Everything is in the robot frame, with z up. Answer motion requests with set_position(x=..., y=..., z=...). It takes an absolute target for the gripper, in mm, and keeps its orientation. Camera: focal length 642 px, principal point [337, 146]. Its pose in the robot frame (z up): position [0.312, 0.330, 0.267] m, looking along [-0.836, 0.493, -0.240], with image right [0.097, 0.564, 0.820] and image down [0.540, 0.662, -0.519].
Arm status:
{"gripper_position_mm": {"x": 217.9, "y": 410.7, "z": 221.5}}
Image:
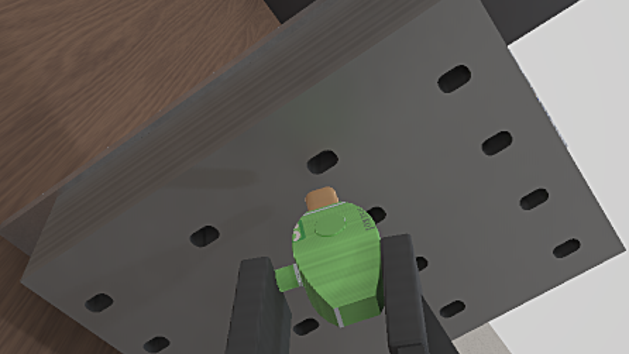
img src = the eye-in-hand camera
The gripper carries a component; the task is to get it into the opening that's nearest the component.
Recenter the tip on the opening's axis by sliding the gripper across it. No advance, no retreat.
set_position(x=217.9, y=406.9, z=225.3)
